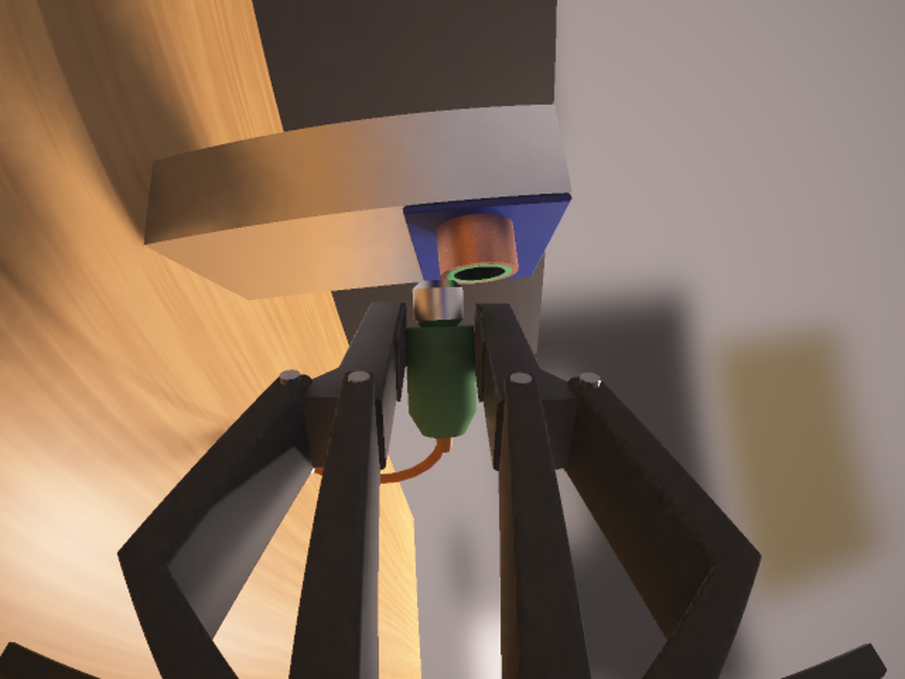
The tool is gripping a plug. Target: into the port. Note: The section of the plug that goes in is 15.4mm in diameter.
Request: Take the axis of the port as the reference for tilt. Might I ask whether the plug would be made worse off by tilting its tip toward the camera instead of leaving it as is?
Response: Yes

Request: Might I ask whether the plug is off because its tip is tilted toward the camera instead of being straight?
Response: Yes

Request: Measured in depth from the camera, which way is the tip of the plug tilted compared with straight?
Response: Toward the camera

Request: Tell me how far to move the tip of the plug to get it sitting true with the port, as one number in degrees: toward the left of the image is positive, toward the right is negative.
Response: 3°

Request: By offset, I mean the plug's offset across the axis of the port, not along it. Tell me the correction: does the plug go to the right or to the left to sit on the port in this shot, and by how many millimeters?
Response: To the right, 13 millimeters

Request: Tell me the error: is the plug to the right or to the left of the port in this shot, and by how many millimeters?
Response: To the left, 13 millimeters
